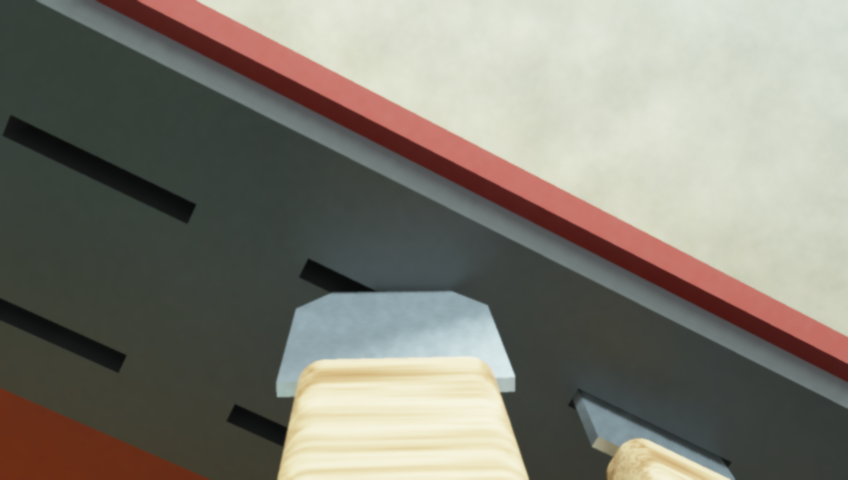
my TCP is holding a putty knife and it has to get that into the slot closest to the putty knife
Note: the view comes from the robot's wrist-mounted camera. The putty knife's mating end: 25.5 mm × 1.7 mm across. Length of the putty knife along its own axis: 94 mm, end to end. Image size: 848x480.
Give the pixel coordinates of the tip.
[391, 294]
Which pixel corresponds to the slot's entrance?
[388, 308]
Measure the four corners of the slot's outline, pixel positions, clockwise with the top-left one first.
[308, 258], [476, 339], [466, 357], [298, 277]
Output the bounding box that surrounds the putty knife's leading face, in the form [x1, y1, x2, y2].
[332, 290, 450, 298]
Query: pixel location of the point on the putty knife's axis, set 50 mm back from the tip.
[401, 471]
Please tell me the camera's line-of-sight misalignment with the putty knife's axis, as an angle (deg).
18°
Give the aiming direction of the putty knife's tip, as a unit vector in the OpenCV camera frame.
[-0.05, -0.25, 0.97]
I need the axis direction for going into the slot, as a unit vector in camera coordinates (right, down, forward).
[-0.02, -0.27, 0.96]
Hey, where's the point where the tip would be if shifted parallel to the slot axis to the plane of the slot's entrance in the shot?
[391, 293]
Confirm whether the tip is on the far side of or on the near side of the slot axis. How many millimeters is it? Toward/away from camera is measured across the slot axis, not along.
near side, 2.3 mm
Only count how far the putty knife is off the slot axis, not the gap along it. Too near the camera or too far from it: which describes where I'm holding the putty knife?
Too near the camera.
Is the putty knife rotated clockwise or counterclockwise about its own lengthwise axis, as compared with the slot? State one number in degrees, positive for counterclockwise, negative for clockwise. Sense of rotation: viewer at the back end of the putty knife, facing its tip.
27
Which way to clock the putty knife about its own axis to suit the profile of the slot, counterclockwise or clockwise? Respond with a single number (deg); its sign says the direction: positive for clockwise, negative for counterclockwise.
27
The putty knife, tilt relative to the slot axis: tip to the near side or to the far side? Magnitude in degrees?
far side, 1°
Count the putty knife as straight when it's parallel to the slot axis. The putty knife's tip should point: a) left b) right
b
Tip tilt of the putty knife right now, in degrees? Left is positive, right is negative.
+2°
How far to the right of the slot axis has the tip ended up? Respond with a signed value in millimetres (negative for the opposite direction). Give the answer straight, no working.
0.2
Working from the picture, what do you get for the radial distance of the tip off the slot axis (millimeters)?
2.3 mm
